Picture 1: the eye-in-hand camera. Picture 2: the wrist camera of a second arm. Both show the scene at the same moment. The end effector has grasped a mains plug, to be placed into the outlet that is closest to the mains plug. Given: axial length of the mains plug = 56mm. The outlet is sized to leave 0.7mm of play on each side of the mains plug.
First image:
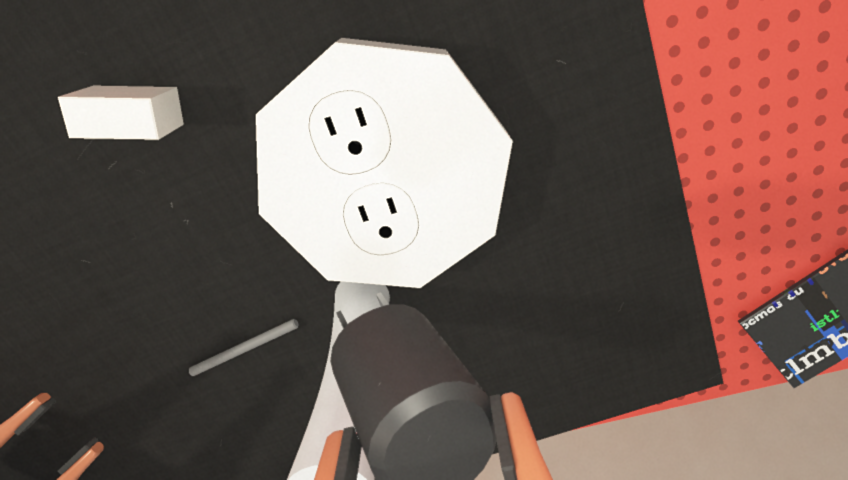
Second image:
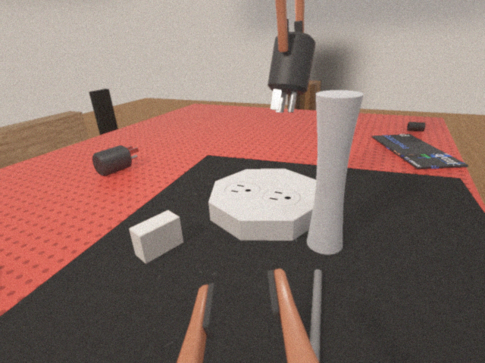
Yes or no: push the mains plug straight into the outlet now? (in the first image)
No. Swing the mains plug's rear end 20 degrees left and 8 degrees farther from the camera, pivoting on its tip. Then push it straight in.
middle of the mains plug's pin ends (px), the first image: (366, 323)
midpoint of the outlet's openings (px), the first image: (381, 220)
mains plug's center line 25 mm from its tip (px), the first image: (393, 370)
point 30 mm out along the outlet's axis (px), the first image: (376, 252)
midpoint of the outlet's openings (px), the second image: (281, 196)
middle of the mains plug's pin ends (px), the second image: (283, 111)
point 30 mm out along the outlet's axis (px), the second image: (282, 166)
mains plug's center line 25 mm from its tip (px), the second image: (288, 79)
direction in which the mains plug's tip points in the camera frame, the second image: [-0.15, 0.98, 0.13]
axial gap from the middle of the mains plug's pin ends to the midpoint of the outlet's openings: 76.4 mm
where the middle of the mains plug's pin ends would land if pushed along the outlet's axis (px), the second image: (281, 196)
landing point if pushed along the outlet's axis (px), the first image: (381, 220)
